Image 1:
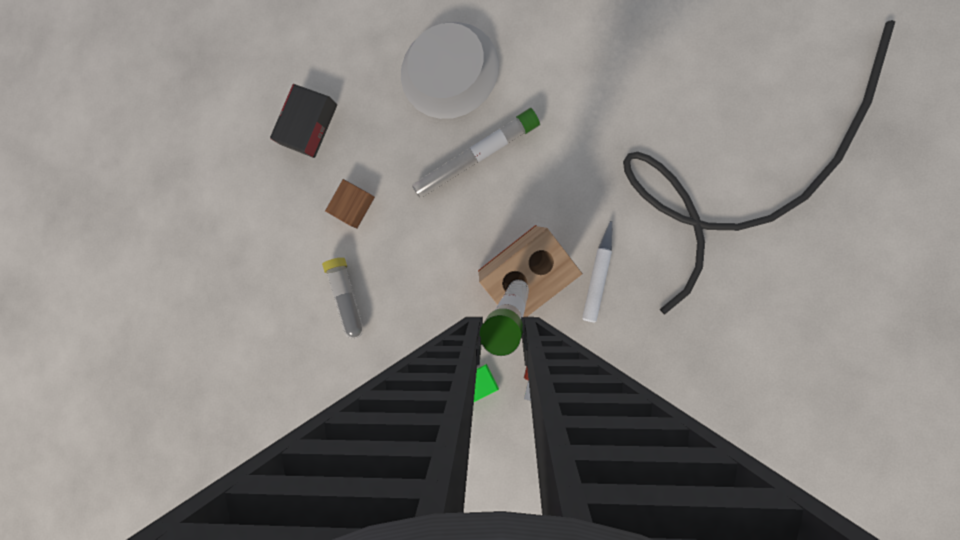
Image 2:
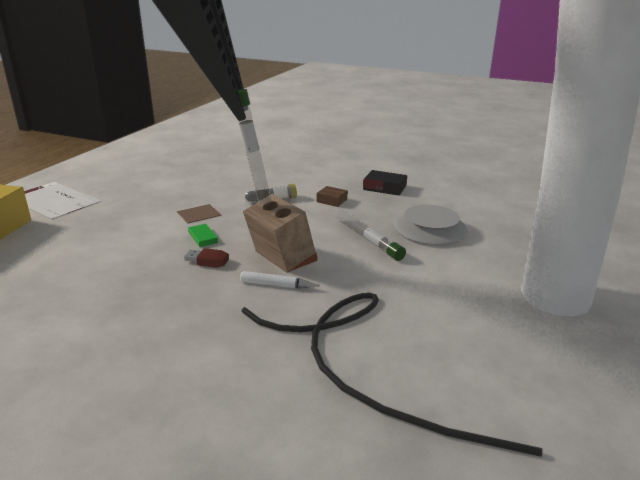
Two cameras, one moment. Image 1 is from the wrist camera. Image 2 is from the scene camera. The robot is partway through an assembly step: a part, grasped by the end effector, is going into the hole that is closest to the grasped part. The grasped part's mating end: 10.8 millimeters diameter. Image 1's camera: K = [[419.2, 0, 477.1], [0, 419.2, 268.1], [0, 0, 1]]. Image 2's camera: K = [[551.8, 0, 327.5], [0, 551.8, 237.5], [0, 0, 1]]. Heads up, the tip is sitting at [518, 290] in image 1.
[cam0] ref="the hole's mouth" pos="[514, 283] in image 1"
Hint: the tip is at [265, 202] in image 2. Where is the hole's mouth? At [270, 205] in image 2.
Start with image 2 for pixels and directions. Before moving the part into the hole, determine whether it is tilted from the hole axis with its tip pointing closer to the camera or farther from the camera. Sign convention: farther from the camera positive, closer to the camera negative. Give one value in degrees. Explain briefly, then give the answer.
If it were straight, the part would be seen about 59° from end-on
It's seen about 67° from end-on
Its rear end leans 67 - 59 = 8° farther from the camera, so its tip points closer to the camera
Answer: -8
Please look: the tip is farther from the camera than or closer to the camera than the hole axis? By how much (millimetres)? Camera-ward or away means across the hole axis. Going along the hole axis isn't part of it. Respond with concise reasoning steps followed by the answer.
Tip at [265, 202], hole at [270, 205]
Gap along the axis ≈ 5.2 mm
Pushed straight in, it lands at [266, 207]
Its miss has a component of 0.7 px closer to the camera
Scale that way ≈ 0.64 px/mm
Offset = 0.7 / 0.64 = 1.1 mm
Answer: Closer, 1.1 mm
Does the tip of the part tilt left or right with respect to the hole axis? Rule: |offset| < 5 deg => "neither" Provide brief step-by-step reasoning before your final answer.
Tip at [265, 202]
50 mm back along its center line: [251, 144]
If it were straight, that would be at [249, 148]
The difference has a component of 3.3 px right
At about 1.31 px/mm, that's 3.3 / 1.31 = 2.5 mm
Its rear end leans asin(2.5 / 50) = 3° that way, so its tip points left
Answer: neither
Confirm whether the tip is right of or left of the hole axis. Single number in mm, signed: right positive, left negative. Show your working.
Tip at [265, 202], hole at [270, 205]
Gap along the axis ≈ 5.2 mm
Pushed straight in, it lands at [266, 207]
Its miss has a component of 3.8 px left
Scale that way ≈ 1.22 px/mm
Offset = 3.8 / 1.22 = 3.1 mm
Answer: -3.1
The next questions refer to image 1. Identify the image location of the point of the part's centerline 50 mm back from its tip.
[510, 309]
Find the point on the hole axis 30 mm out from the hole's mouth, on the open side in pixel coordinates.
[520, 293]
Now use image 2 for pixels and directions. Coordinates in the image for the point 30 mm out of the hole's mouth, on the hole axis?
[261, 174]
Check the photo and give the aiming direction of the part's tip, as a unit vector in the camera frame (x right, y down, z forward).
[0.17, 0.87, 0.46]
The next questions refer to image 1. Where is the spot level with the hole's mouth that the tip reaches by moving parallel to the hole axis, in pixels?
[517, 288]
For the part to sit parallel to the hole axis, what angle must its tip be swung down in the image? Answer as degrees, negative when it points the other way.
-1
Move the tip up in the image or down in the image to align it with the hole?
Up
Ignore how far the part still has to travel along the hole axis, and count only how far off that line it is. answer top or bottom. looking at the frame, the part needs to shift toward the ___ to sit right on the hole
top
